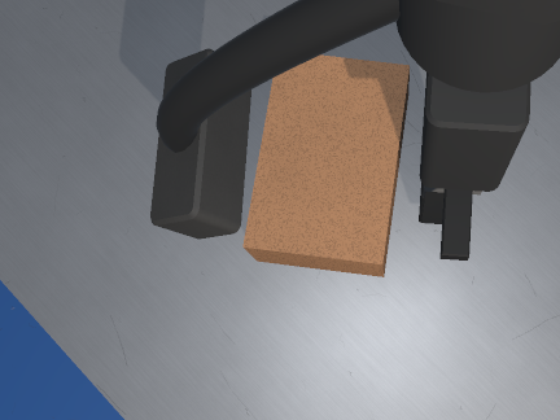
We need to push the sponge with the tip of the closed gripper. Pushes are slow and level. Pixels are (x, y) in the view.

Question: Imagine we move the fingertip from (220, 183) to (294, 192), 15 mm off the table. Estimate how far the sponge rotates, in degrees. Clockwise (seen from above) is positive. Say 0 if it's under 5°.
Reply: -14
